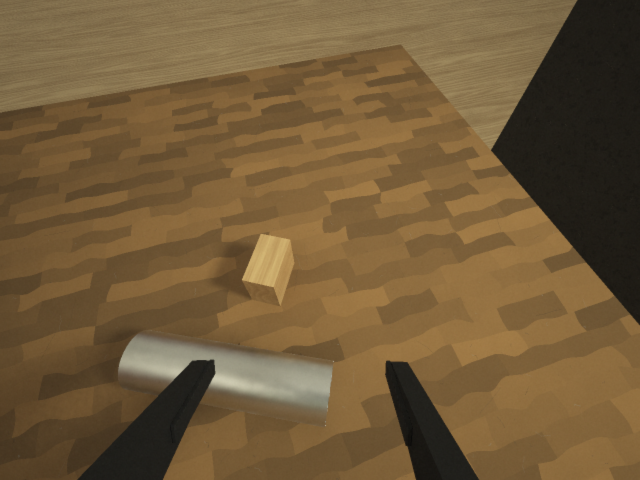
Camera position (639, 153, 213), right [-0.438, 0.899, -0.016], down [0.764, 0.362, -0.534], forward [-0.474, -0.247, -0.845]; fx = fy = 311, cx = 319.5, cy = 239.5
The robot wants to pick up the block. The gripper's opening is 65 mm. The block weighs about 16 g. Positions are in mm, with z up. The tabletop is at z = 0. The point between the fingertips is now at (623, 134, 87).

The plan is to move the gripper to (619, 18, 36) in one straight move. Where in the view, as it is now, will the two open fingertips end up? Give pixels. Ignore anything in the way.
(89, 289) and (193, 289)

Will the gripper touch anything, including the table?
No

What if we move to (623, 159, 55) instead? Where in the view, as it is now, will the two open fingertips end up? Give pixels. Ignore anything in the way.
(281, 404) and (426, 406)

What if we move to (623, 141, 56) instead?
(246, 385) and (387, 386)

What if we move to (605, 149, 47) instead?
(282, 362) and (411, 363)

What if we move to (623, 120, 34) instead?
(223, 372) and (344, 373)
